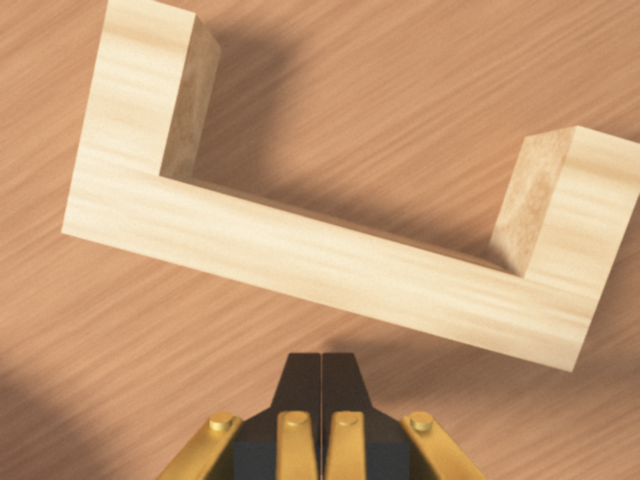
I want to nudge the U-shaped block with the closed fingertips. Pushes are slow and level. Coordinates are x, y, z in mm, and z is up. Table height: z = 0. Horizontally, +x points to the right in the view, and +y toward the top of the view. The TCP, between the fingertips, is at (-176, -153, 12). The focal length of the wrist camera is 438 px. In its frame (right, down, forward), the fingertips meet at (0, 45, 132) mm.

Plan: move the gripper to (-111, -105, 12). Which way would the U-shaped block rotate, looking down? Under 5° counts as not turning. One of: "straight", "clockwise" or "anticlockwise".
anticlockwise

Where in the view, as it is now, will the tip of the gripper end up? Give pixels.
(548, 233)

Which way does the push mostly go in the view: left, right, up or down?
right
